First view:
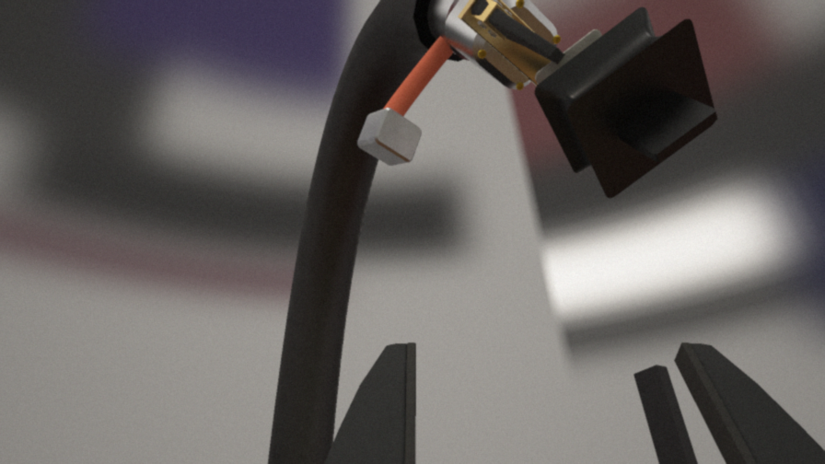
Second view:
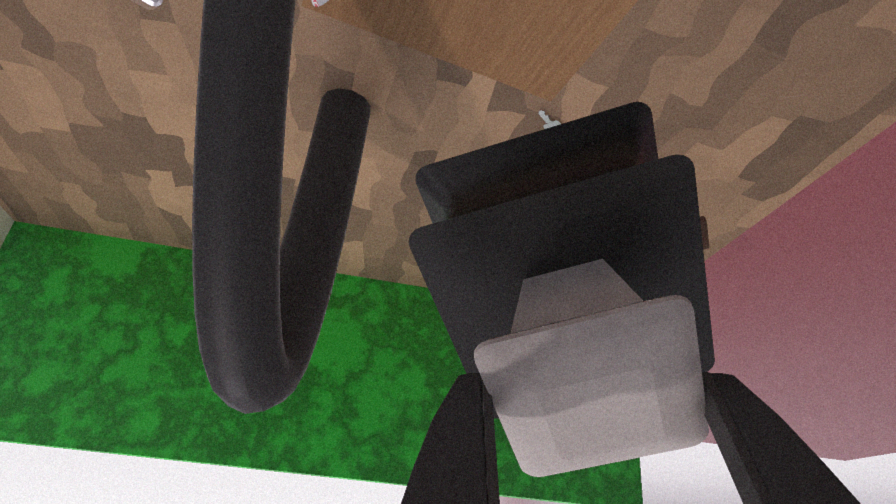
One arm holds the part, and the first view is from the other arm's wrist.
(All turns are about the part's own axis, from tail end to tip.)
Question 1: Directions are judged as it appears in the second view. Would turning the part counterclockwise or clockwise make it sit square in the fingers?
clockwise

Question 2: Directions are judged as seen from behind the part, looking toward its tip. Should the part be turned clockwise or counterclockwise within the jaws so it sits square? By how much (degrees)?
clockwise, 18°

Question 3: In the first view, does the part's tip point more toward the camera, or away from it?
toward
